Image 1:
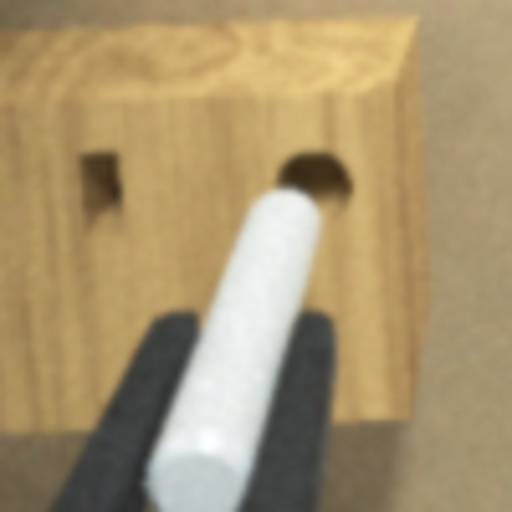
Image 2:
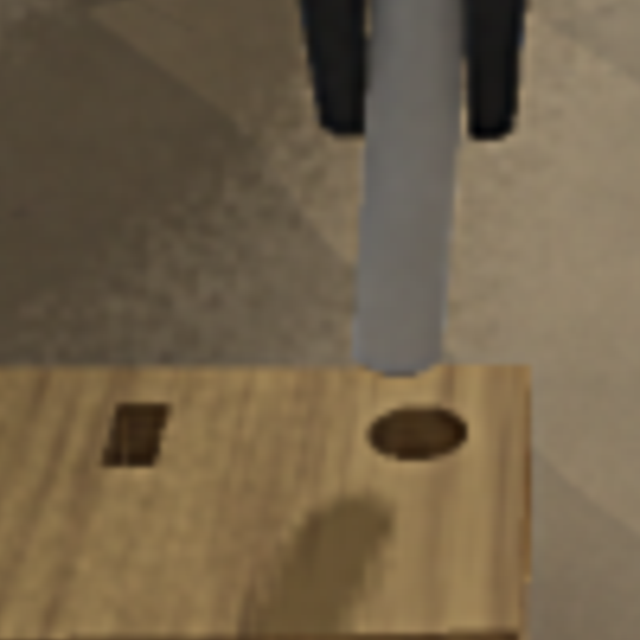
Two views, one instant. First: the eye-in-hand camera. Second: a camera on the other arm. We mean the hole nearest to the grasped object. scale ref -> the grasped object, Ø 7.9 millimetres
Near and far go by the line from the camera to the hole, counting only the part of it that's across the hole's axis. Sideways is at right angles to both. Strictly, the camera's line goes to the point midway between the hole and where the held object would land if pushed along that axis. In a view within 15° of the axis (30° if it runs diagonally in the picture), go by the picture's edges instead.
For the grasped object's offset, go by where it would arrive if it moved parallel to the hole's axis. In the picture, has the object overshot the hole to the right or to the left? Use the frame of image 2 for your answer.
It has overshot to the left.
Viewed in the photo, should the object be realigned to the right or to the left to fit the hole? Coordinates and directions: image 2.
Right
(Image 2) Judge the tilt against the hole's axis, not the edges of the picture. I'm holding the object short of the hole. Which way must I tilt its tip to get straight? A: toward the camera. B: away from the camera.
B
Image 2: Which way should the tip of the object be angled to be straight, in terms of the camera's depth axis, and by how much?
Away from the camera, 2°
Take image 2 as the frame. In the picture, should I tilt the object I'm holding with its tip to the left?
No
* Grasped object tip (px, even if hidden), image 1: (284, 222)
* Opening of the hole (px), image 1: (313, 187)
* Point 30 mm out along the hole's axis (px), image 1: (241, 365)
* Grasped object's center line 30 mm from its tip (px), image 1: (223, 410)
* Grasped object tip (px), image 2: (397, 360)
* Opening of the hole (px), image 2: (417, 432)
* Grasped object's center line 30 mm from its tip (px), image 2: (418, 42)
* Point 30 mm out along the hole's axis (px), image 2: (411, 127)
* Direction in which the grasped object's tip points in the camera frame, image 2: [-0.13, 0.92, 0.38]
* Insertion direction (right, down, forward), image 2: [-0.07, 0.90, 0.42]
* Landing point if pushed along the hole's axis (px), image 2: (399, 432)
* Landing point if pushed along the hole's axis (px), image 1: (299, 187)
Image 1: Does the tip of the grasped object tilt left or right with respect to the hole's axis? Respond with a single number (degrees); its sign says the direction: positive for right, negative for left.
-3
